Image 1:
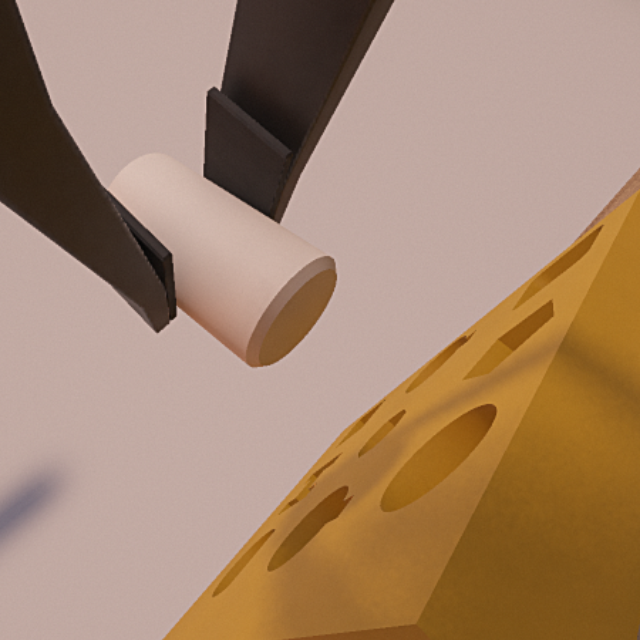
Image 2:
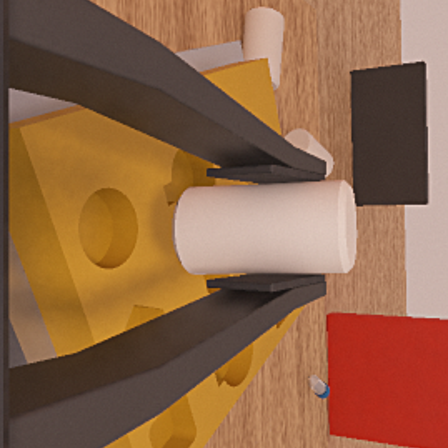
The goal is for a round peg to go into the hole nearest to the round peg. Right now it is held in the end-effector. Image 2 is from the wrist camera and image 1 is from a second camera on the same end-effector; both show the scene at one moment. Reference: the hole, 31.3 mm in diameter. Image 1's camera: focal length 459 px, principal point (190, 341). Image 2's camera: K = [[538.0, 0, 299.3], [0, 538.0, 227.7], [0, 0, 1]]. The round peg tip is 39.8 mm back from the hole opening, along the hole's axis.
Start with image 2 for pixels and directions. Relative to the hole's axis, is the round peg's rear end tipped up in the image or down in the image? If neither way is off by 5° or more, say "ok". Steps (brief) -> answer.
Tip at (189, 230)
50 mm back along its center line: (331, 226)
If it were straight, that would be at (323, 230)
The difference has a component of 3.0 px up in the image
At about 3.15 px/mm, that's 3.0 / 3.15 = 1.0 mm
Its rear end leans asin(1.0 / 50) = 1° that way, so its tip points down in the image
Answer: ok
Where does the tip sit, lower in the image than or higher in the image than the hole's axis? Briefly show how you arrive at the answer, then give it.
Tip at (189, 230), hole at (110, 228)
Gap along the axis ≈ 39.8 mm
Pushed straight in, it lands at (102, 231)
Its miss has a component of 3.0 px down in the image
Scale that way ≈ 2.63 px/mm
Offset = 3.0 / 2.63 = 1.1 mm
Answer: lower
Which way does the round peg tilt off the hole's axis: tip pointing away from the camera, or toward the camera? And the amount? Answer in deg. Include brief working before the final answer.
Tip at (189, 230)
50 mm back along its center line: (331, 226)
If it were straight, that would be at (323, 230)
The difference has a component of 10.6 px away from the camera
At about 1.14 px/mm, that's 10.6 / 1.14 = 9.3 mm
Its rear end leans asin(9.3 / 50) = 11° that way, so its tip points toward the camera
Answer: 11° toward
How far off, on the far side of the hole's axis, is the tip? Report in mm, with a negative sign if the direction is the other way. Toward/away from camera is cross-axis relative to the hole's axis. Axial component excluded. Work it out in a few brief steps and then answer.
Image 2: tip at (189, 230), hole at (110, 228)
Image 1: tip at (298, 319), hole at (434, 457)
Let g be the gap along the axis, d the offset away from image 2's camera, and s the offset downward in image 2
s ≈ 1.2 mm
In image 2 it looks 25.9 mm out along the axis: 0.72 g + 0.69 d = 25.9
In image 1 it looks 38.0 mm out along the axis: 0.97 g + 0.21 d + 0.08 s = 38.0
Solving: g = 40.0 mm, d = -4.2 mm
Answer: -4.2
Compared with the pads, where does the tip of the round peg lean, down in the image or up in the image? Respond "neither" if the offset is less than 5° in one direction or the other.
neither
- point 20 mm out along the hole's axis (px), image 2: (151, 227)
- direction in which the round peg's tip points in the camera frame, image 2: [-0.97, 0.03, 0.23]
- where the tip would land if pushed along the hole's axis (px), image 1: (447, 451)
